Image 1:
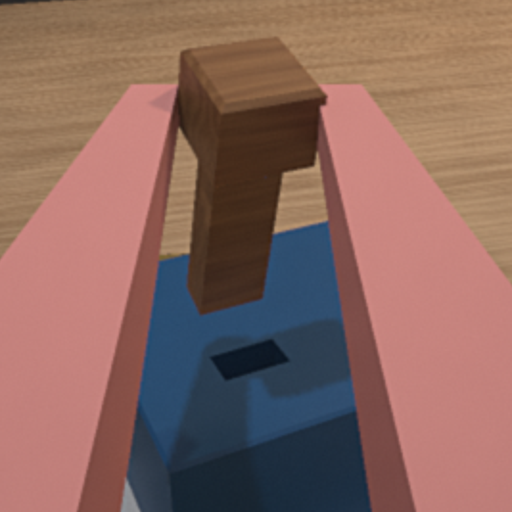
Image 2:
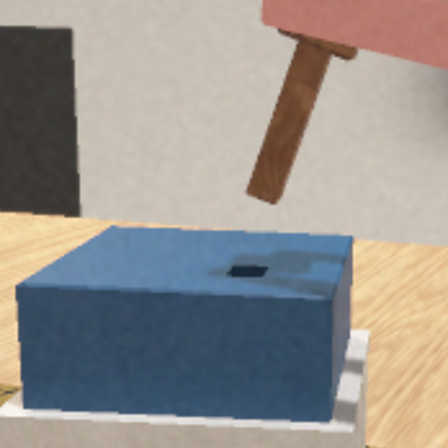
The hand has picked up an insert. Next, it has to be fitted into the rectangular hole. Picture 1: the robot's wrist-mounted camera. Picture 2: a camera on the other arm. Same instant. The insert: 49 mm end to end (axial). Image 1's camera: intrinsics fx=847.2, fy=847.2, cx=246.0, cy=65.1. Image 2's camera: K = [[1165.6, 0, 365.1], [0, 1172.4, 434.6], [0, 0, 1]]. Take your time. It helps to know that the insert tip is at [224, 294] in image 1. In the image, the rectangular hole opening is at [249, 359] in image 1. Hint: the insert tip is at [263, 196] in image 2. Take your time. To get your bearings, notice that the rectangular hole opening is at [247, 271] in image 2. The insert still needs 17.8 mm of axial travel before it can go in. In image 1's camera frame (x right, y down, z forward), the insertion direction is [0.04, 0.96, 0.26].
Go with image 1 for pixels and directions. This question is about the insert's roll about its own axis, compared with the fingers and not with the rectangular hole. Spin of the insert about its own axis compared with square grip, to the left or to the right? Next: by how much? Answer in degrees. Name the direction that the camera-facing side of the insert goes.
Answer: right, 23.4°
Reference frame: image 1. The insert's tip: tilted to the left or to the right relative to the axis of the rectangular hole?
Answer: left
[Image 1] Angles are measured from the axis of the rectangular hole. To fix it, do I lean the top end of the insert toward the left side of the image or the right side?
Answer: Left side
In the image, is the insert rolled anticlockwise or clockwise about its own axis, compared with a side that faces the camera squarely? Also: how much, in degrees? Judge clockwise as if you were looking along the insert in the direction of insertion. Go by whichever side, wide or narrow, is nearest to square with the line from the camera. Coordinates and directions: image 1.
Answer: anticlockwise, 27.6°
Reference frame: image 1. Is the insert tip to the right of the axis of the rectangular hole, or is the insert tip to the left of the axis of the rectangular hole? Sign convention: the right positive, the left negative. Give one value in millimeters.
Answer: -4
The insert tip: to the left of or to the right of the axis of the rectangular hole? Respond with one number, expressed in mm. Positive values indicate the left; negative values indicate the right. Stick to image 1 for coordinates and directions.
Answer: 4
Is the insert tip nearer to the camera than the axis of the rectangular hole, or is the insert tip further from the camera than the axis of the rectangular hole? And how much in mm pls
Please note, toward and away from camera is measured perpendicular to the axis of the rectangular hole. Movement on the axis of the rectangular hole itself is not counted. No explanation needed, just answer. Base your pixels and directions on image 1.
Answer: nearer, 6 mm
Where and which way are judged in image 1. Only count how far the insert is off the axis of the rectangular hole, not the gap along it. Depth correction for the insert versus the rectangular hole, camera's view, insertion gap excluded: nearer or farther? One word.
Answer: farther
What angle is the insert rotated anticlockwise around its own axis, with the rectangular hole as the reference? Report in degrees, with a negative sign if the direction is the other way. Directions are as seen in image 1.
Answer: 0.5
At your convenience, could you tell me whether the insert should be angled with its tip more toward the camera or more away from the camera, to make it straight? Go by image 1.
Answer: Toward
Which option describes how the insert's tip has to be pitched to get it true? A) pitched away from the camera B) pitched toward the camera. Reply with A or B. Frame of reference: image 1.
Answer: B
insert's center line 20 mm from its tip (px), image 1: [234, 211]
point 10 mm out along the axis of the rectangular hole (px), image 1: [247, 313]
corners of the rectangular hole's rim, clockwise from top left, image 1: [209, 356], [272, 338], [290, 361], [225, 381]
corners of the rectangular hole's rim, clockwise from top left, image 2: [234, 265], [269, 266], [262, 277], [225, 276]
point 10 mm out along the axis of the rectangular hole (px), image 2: [247, 227]
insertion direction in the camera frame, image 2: [-0.03, 0.95, 0.32]
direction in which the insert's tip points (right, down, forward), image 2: [-0.36, 0.88, 0.30]
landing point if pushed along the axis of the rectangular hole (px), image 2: [262, 277]
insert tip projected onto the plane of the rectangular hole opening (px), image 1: [229, 380]
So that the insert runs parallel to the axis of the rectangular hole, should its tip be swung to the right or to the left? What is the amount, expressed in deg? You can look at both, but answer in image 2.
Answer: right, 19.1°
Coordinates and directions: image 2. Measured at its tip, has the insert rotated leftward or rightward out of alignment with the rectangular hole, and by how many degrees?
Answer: Leftward, 19.1°
